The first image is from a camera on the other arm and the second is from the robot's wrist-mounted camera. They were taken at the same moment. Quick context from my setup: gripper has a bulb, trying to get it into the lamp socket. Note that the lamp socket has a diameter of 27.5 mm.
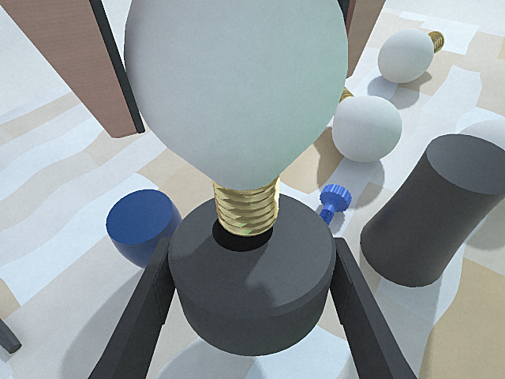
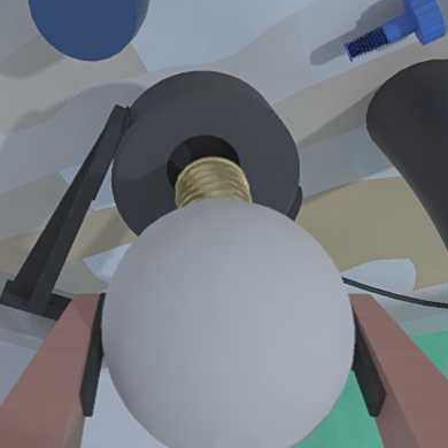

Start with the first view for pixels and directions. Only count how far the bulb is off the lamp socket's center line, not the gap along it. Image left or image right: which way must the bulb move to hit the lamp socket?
Image left

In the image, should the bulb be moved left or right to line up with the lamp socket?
Left

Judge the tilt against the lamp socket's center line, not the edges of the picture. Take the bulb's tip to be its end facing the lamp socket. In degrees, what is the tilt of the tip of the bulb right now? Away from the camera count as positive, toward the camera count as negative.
+6°

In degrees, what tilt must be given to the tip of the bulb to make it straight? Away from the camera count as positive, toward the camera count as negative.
-6°

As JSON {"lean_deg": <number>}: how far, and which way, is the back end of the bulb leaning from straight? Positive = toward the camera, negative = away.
{"lean_deg": 6}

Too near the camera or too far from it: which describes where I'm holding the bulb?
Too near the camera.

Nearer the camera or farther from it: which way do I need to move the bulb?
Farther from it.
